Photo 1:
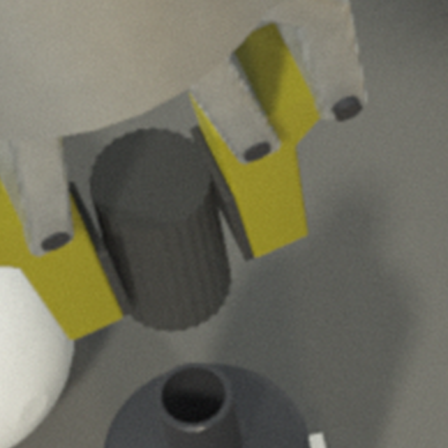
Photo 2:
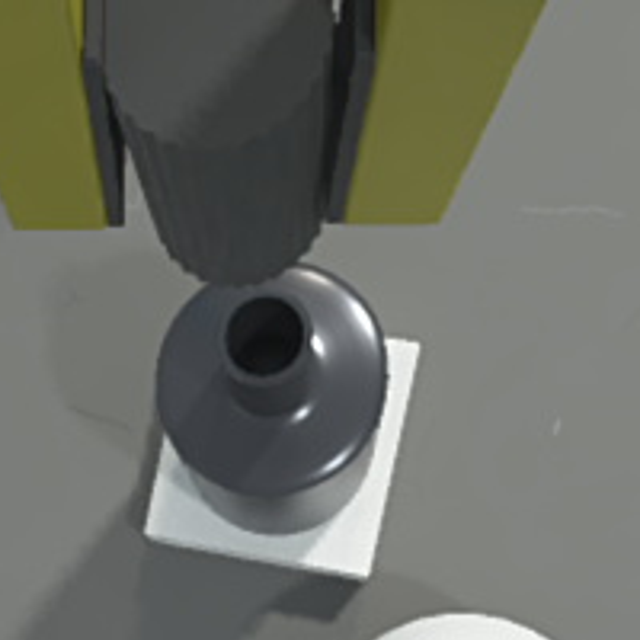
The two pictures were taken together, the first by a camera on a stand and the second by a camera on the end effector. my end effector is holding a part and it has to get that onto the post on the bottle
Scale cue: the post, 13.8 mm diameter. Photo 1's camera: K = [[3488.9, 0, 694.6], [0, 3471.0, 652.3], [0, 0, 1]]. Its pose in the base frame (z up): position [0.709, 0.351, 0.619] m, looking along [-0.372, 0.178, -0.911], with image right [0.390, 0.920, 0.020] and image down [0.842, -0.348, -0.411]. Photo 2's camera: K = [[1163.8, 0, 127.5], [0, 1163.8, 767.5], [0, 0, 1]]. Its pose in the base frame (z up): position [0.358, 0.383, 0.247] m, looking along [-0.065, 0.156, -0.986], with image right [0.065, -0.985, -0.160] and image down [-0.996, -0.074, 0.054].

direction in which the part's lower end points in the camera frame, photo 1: [-0.02, 0.41, 0.91]
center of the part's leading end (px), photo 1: [173, 281]
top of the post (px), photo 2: [264, 336]
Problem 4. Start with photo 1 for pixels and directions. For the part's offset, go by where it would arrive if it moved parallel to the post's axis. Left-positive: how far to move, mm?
1 mm
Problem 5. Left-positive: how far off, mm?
-1 mm
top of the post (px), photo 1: [193, 395]
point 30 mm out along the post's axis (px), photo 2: [252, 256]
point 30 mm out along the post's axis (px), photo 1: [173, 310]
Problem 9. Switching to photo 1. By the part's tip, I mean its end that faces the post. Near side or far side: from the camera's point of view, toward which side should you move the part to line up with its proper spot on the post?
Far side
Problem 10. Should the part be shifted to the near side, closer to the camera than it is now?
No
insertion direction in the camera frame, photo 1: [-0.02, 0.41, 0.91]
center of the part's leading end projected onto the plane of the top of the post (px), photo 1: [201, 402]
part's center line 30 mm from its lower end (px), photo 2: [216, 39]
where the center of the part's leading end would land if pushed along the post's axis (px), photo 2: [259, 323]
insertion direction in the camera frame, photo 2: [0.16, -0.05, 0.99]
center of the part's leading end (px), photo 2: [240, 197]
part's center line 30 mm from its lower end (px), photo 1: [151, 184]
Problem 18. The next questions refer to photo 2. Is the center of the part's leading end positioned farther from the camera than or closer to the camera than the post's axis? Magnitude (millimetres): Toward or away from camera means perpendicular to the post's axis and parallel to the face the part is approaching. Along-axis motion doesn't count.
farther, 2 mm
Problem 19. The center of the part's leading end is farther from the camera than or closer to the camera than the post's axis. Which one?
farther
